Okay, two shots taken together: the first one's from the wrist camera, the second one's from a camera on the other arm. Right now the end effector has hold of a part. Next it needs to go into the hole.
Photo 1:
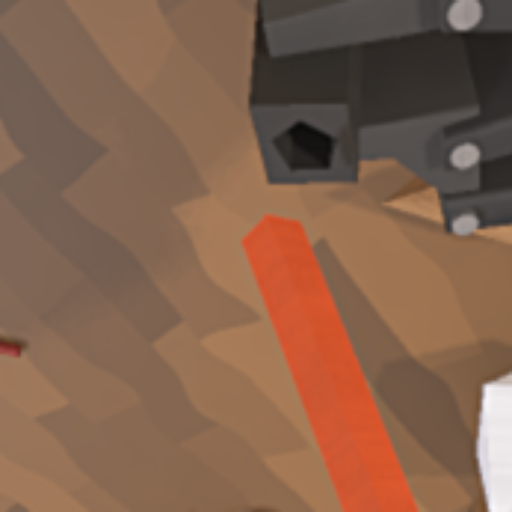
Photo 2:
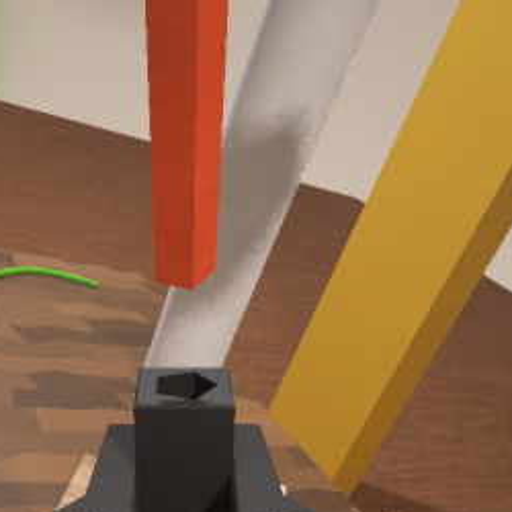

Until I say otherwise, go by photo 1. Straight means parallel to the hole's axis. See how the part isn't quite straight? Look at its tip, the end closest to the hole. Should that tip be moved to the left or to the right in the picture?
Right
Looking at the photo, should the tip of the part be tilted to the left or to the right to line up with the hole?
To the right.
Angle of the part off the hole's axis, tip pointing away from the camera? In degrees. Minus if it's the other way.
+5
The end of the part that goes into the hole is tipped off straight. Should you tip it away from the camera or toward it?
toward
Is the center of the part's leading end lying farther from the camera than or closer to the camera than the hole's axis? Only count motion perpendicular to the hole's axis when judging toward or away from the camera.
Farther
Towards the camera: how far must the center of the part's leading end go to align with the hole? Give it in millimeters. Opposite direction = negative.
+1.1
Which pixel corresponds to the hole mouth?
(305, 148)
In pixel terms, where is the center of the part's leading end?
(272, 238)
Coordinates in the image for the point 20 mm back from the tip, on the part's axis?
(317, 353)
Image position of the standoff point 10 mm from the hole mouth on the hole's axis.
(302, 204)
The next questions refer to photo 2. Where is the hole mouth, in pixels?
(184, 384)
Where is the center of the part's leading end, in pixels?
(182, 270)
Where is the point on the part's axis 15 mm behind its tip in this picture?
(182, 163)
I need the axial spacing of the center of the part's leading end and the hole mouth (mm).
15.4
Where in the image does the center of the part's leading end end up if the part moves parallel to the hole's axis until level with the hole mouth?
(182, 373)
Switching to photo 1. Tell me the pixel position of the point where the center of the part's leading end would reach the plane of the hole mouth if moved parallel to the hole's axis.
(278, 150)
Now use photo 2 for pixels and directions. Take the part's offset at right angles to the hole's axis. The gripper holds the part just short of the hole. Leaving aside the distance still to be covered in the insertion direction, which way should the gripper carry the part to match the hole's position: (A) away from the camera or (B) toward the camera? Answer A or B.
B
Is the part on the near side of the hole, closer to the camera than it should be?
No
